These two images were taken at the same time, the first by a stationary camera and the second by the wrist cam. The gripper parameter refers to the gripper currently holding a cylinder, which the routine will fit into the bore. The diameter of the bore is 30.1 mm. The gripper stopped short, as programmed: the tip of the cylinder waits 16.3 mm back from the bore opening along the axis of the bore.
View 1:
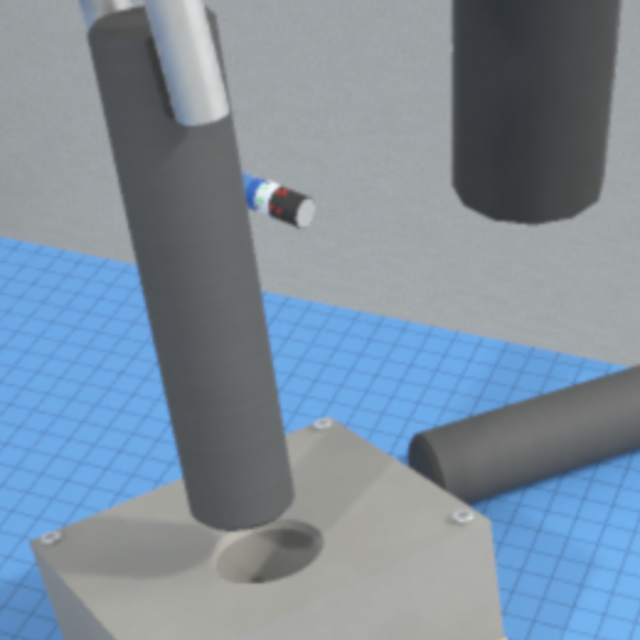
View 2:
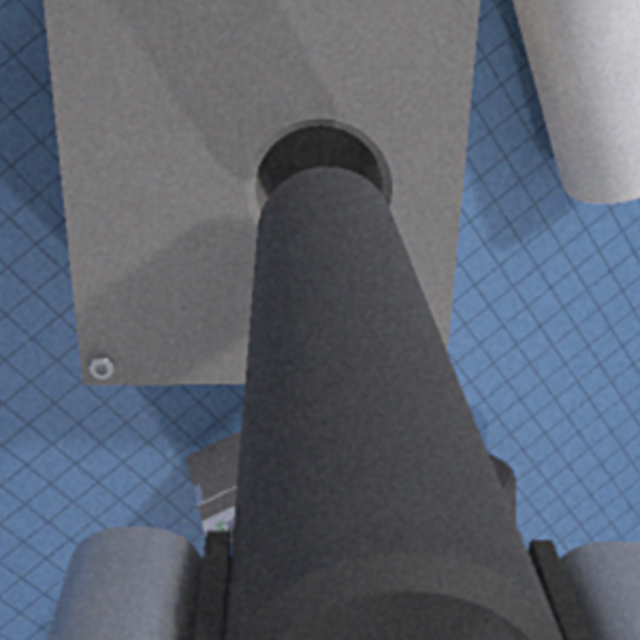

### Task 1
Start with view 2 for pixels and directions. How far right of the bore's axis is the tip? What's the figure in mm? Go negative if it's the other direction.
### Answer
0.2
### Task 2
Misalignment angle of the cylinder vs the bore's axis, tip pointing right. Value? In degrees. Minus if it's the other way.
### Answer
-1
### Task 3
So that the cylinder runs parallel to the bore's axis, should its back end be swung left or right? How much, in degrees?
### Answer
Left, 1°
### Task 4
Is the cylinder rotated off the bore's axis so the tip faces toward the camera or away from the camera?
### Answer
Away
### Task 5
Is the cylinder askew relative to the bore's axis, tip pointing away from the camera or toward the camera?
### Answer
Away
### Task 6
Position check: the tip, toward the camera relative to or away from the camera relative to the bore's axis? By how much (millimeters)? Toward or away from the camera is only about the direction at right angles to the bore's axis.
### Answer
Away, 3.9 mm
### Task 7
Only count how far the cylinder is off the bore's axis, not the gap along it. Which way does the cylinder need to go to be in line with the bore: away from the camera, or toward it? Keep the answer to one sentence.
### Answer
It needs to go toward the camera.
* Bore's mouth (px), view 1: (265, 550)
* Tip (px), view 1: (243, 507)
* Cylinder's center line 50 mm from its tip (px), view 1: (211, 338)
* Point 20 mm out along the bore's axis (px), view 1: (251, 490)
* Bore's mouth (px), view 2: (319, 191)
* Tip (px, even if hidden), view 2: (325, 231)
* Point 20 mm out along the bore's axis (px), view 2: (323, 220)
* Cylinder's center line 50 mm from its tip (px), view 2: (339, 326)
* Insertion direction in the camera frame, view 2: [-0.04, -0.40, 0.91]
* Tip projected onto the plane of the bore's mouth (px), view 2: (322, 206)
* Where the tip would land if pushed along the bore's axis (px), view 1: (255, 556)
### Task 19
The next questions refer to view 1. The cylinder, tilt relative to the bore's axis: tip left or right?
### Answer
Left
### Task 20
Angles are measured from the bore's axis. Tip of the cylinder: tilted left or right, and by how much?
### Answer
Left by 2°
